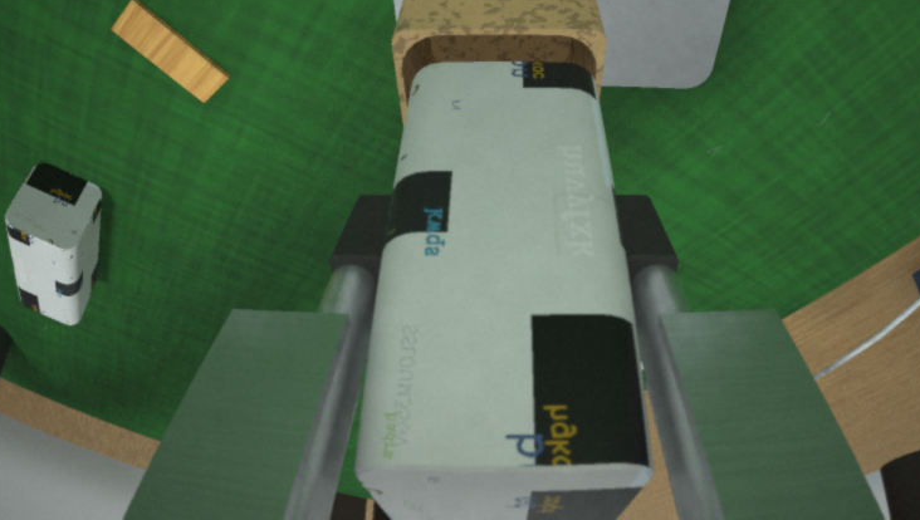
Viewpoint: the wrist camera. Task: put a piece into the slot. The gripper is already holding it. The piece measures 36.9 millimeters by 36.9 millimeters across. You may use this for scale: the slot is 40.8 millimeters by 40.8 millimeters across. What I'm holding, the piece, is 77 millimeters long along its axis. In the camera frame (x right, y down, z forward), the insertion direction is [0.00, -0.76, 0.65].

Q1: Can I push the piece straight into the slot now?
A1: Yes. It's lined up and straight, so slide it straight in.
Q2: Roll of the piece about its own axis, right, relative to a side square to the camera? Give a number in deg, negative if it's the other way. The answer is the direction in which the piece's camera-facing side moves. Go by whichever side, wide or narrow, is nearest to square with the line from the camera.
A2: 0
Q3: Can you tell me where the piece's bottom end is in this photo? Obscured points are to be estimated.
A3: [503, 131]
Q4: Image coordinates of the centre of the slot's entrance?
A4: [499, 112]
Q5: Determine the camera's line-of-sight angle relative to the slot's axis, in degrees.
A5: 39
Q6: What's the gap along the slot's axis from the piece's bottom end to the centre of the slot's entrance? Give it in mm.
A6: 6.4 mm
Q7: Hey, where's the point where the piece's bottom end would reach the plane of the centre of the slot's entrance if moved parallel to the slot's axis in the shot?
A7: [503, 112]
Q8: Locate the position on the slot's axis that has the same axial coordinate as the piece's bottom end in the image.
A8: [499, 131]
